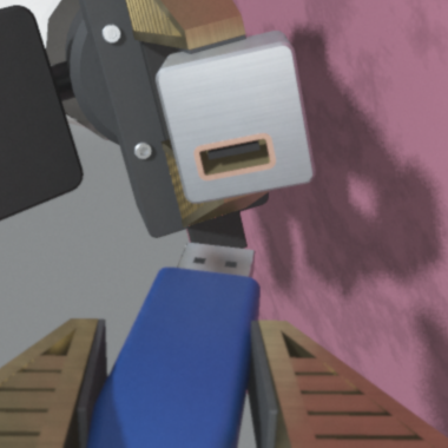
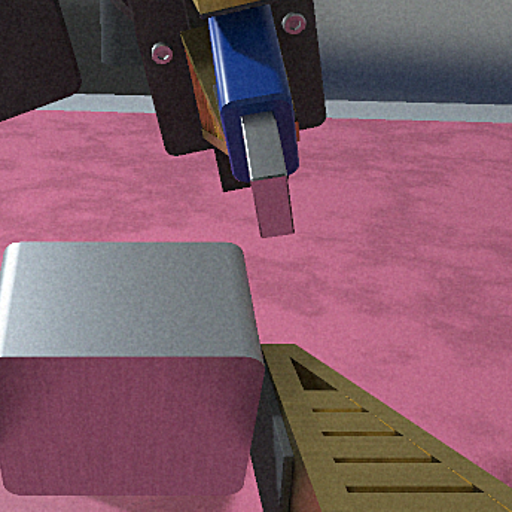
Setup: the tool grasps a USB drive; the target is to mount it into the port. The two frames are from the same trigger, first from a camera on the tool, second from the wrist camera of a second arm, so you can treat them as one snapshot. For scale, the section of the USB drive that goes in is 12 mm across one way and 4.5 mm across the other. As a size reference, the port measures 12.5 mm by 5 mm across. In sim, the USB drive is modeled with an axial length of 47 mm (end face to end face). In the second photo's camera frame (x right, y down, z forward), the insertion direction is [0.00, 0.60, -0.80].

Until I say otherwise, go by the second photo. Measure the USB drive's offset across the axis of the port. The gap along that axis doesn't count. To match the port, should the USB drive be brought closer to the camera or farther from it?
Farther

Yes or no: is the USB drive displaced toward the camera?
Yes

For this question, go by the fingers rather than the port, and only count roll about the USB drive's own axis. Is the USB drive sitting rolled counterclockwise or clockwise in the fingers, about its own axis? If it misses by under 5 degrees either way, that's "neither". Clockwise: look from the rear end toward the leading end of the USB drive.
neither

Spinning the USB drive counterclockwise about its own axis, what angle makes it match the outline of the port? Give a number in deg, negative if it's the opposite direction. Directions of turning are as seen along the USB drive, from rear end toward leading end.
14

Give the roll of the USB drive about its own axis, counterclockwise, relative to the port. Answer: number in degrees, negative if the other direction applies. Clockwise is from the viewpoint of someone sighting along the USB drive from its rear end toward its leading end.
-14

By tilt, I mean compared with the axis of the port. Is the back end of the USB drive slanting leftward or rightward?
It slants rightward.

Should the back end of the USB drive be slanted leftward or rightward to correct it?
It should be slanted leftward.

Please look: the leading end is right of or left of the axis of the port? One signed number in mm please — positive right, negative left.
14

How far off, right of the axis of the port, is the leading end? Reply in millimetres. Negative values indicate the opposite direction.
14

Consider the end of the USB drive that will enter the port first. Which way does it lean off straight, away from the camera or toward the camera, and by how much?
Away from the camera, 8°

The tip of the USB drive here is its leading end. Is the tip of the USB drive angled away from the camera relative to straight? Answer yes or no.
yes
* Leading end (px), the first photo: (220, 256)
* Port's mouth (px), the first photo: (234, 157)
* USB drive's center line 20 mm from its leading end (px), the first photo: (198, 327)
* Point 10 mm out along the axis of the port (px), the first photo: (234, 176)
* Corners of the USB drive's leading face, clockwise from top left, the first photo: (187, 241), (255, 249), (253, 271), (186, 263)
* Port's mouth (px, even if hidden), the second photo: (168, 305)
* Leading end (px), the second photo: (273, 208)
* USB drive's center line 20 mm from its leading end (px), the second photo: (254, 105)
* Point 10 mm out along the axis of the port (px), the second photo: (164, 246)
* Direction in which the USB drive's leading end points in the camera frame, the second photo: [-0.01, 0.71, -0.71]
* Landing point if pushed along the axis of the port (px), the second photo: (289, 273)
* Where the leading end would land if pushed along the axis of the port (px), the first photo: (221, 228)

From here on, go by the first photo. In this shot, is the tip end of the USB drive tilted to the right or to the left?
It's tilted to the right.

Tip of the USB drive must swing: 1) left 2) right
1
